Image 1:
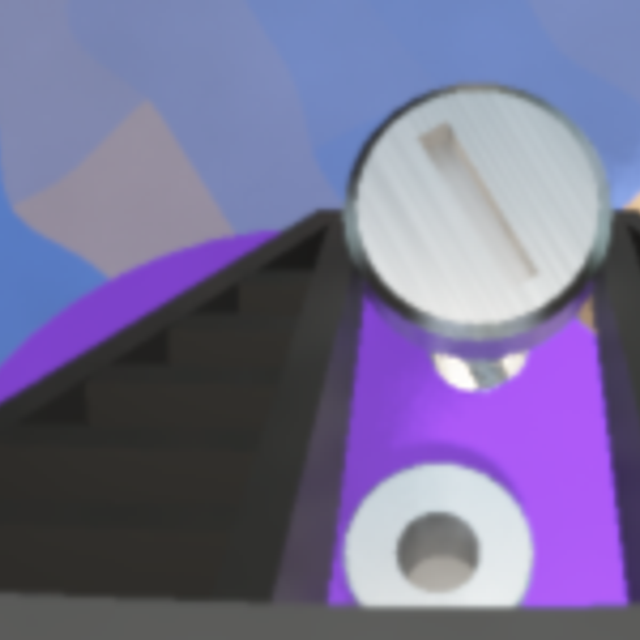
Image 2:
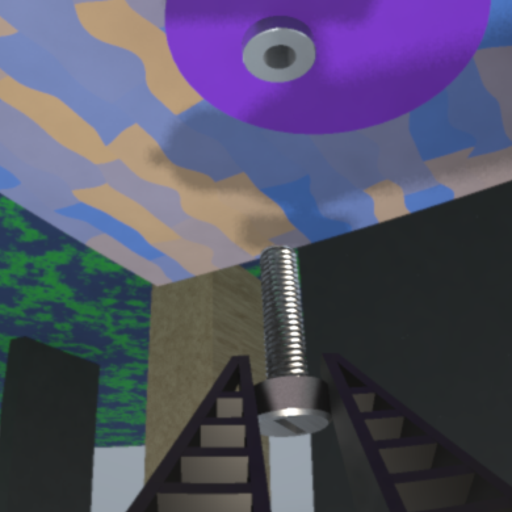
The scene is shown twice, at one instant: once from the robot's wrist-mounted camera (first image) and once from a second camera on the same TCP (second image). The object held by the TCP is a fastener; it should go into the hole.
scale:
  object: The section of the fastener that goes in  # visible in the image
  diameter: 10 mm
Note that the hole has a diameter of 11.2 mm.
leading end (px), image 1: (478, 341)
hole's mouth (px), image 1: (438, 552)
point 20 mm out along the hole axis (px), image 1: (434, 516)
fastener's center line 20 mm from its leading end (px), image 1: (478, 293)
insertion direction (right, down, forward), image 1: [0.00, 0.47, 0.88]
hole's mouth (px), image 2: (279, 57)
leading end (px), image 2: (277, 254)
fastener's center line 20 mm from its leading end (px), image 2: (282, 320)
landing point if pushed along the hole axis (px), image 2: (263, 66)
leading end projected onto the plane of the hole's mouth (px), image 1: (478, 518)

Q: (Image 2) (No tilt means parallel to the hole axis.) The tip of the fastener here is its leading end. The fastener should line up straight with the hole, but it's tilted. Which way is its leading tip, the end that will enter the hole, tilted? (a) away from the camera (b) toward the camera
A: a

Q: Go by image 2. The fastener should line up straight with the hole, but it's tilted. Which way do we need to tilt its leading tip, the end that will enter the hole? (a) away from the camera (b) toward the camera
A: b

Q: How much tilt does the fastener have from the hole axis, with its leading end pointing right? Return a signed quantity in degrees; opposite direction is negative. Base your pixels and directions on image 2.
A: -1.2

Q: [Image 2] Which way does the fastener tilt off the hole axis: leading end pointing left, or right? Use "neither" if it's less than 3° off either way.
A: neither

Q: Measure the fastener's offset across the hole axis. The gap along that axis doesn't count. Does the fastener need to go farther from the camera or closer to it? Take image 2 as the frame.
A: Closer to the camera, by 3.8 mm.

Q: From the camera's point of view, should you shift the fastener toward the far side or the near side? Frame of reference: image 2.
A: The near side

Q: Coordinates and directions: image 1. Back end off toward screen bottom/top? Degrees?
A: Toward screen bottom, 7.7°

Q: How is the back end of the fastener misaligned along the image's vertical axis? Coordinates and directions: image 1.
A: Tilted down
